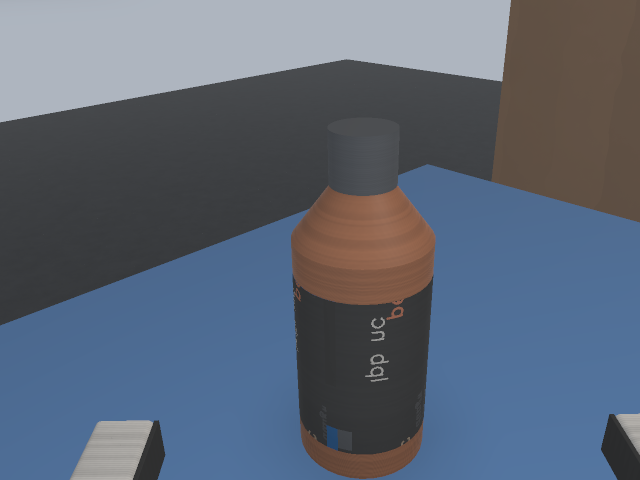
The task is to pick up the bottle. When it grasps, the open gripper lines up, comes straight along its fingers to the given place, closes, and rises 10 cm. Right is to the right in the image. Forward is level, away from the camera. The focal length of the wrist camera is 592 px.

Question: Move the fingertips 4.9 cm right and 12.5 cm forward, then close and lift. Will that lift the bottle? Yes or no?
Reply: No
